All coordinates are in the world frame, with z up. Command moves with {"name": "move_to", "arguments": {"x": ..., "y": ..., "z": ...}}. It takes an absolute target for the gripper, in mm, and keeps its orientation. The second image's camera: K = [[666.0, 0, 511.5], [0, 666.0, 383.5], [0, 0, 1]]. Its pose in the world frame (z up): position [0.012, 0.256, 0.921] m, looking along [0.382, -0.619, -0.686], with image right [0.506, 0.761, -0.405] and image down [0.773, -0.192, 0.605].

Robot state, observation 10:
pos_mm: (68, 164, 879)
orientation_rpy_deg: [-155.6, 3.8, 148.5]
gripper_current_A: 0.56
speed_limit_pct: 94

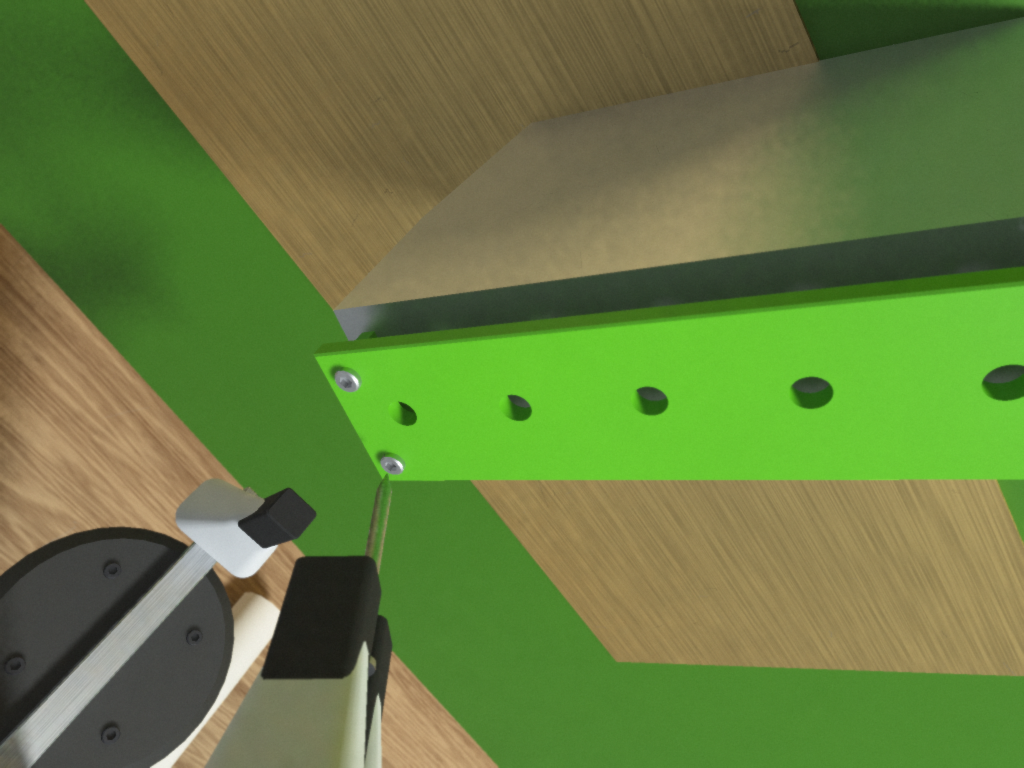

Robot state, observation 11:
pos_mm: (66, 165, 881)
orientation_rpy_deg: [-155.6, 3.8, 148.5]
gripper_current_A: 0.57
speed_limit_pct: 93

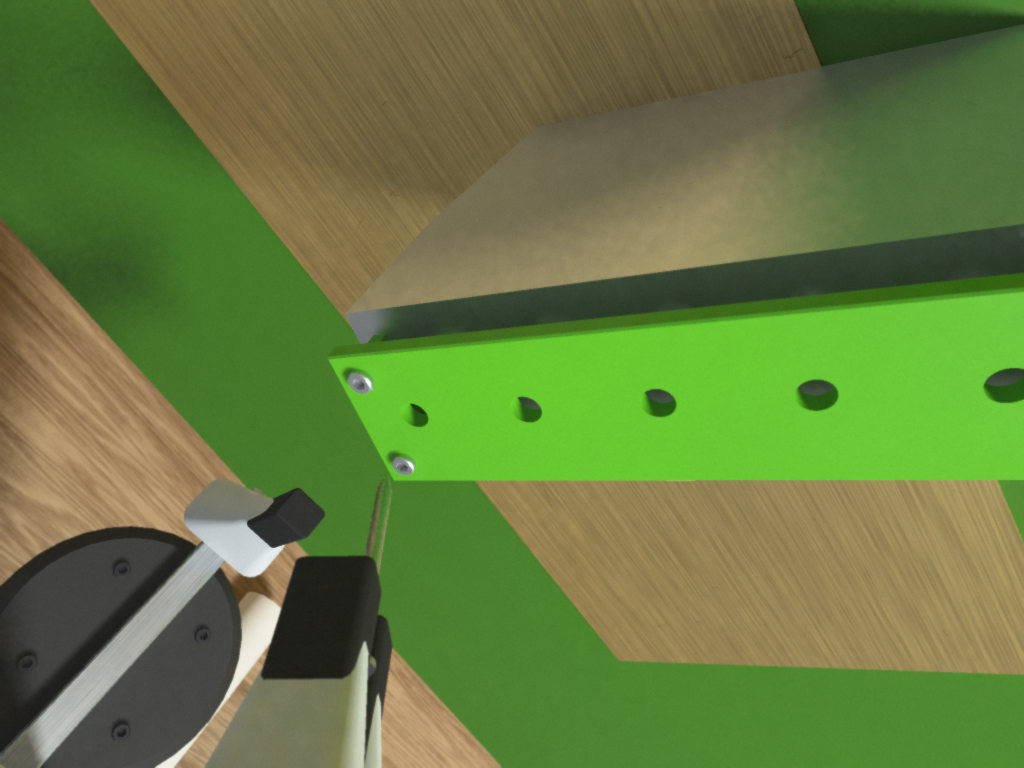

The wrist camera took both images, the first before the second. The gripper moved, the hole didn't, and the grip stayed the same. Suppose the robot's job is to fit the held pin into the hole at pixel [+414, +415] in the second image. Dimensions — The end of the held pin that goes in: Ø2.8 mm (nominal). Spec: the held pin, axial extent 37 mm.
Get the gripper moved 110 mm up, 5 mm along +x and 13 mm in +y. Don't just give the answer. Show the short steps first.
Now at (66, 165, 881)
Move by (5, 13, 110)
x: 66 + 5 = 71
y: 165 + 13 = 178
z: 881 + 110 = 991
Answer: {"name": "move_to", "arguments": {"x": 71, "y": 178, "z": 991}}
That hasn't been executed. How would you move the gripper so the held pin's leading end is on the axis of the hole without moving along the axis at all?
{"name": "move_to", "arguments": {"x": 61, "y": 171, "z": 880}}
